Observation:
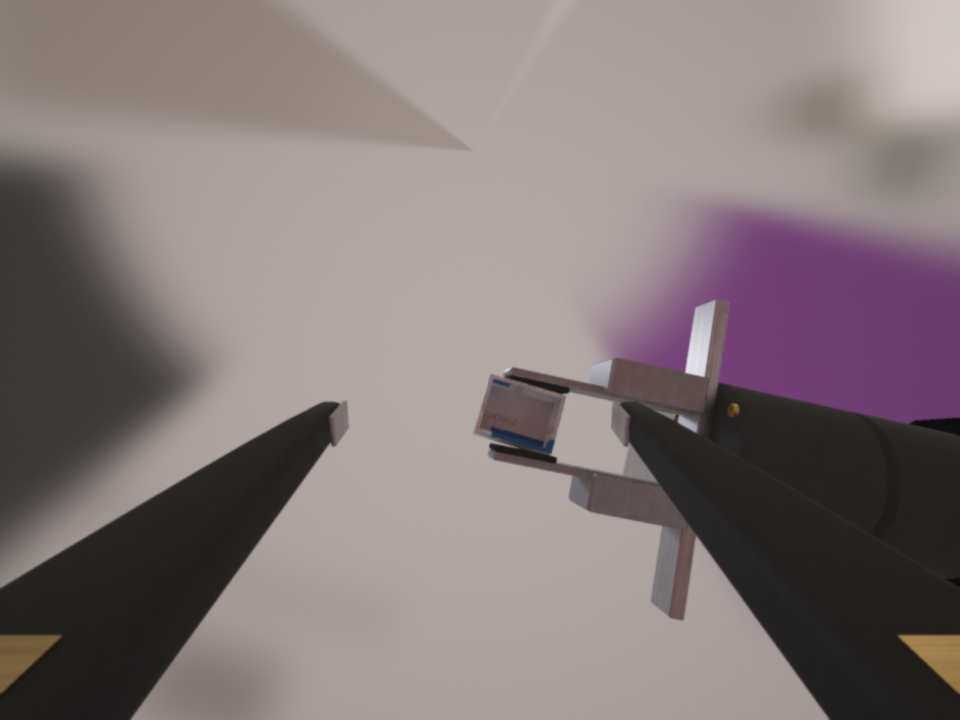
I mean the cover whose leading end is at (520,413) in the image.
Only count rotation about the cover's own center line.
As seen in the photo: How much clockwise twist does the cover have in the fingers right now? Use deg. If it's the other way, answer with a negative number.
4.9
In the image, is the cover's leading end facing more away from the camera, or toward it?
toward
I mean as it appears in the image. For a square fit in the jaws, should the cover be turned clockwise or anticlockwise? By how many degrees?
anticlockwise, 4.9 degrees
